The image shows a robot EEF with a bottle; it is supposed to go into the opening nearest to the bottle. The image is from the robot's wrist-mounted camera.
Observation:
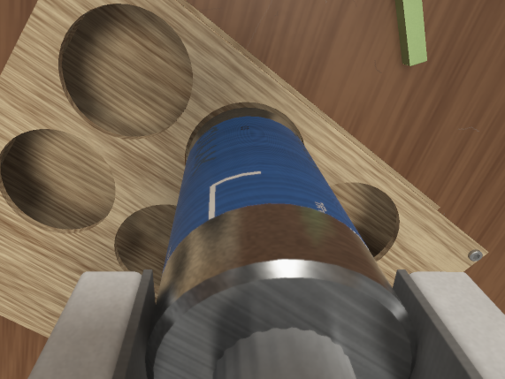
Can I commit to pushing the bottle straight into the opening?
Yes. It's lined up and straight, so slide it straight in.
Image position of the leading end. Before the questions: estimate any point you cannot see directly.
[245, 162]
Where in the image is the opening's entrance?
[245, 161]
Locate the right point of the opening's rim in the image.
[305, 152]
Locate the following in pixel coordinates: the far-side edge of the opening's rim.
[252, 212]
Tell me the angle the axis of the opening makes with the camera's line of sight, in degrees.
24 deg
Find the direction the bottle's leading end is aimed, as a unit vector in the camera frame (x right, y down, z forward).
[-0.01, -0.40, 0.91]
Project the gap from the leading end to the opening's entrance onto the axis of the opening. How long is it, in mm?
2 mm
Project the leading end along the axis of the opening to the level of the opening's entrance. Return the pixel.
[245, 161]
